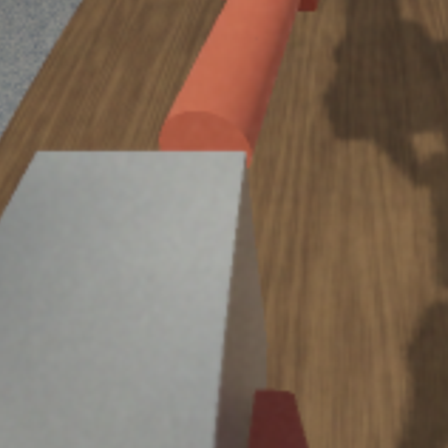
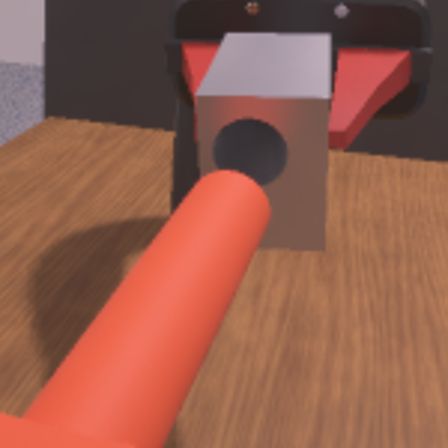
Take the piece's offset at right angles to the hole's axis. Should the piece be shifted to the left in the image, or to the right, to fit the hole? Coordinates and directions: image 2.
It should be shifted to the right.

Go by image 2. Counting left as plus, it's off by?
1.5 mm

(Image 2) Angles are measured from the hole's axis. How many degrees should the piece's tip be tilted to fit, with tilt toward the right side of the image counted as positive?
-8.2°

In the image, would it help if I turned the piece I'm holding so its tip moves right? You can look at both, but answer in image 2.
No

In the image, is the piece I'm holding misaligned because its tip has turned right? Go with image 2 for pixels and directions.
Yes

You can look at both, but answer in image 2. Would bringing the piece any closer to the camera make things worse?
No

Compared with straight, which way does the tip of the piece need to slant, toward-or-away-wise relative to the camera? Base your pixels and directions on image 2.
Toward the camera
